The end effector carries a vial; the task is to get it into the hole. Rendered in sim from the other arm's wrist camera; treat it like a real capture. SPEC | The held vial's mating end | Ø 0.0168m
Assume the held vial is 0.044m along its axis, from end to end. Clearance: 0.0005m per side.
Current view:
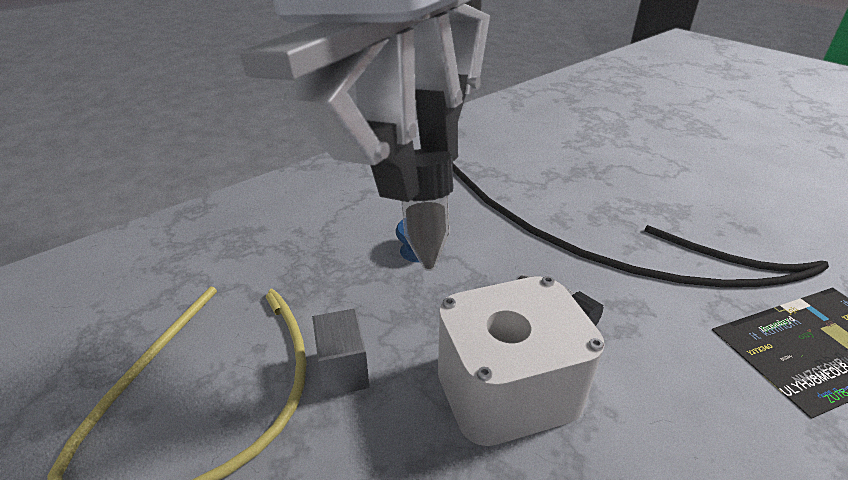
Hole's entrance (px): (508, 326)
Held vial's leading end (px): (429, 268)
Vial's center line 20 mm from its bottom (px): (426, 220)
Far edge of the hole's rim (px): (508, 310)
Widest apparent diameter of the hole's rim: 45 px
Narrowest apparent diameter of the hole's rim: 32 px
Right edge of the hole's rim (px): (531, 328)
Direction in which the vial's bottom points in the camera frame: [0.06, 0.90, 0.44]
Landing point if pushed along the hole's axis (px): (428, 310)
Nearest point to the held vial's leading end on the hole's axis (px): (515, 284)
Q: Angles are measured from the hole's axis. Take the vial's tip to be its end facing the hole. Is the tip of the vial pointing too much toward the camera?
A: Yes
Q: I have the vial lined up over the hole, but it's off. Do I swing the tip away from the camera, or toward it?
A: Away from the camera.
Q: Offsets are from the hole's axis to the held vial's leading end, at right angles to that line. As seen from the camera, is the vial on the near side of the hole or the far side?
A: far
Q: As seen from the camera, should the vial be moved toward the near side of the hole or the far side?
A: near
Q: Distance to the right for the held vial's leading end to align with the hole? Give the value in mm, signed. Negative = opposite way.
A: 32.6
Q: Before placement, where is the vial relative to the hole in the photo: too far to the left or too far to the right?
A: It's too far to the left.
